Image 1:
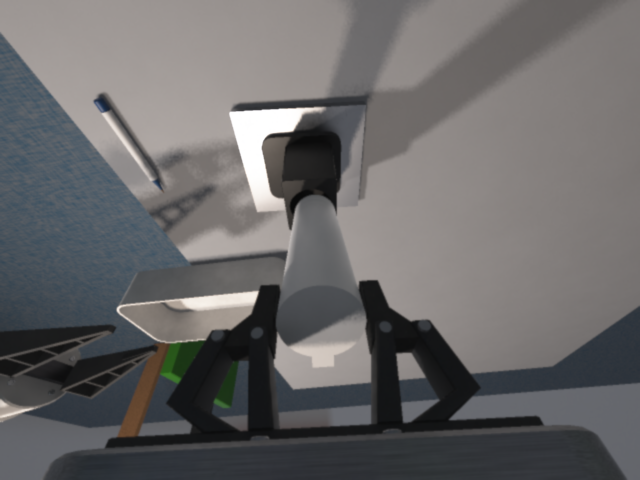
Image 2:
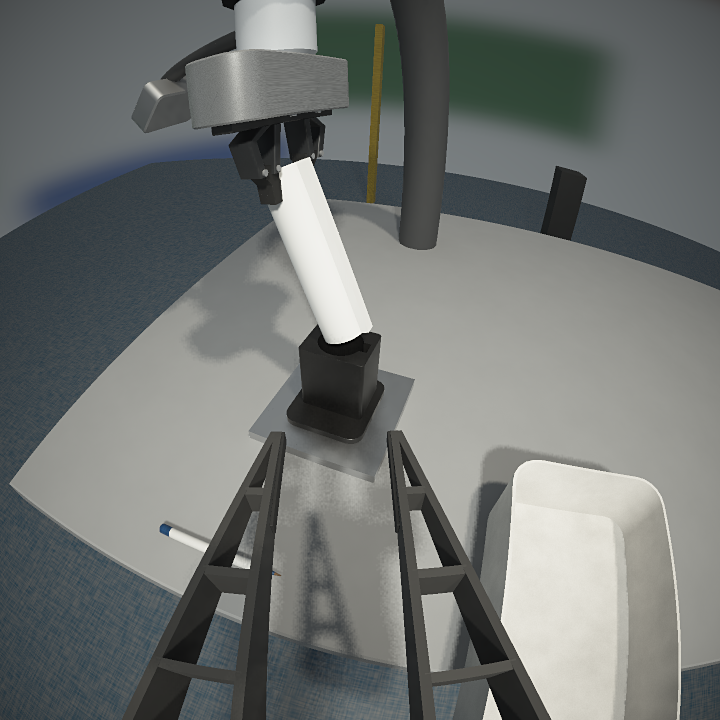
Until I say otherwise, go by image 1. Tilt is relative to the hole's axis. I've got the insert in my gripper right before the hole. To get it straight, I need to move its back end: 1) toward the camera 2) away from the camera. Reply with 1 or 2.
2

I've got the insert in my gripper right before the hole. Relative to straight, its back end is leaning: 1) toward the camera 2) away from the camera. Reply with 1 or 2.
1

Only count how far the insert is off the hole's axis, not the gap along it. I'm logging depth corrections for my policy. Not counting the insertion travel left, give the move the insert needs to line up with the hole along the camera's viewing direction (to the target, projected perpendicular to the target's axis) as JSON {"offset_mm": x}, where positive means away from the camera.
{"offset_mm": -2.5}

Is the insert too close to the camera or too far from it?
Too far

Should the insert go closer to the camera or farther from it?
Closer

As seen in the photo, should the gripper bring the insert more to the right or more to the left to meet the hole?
It should bring it more to the left.

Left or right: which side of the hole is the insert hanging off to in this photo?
right
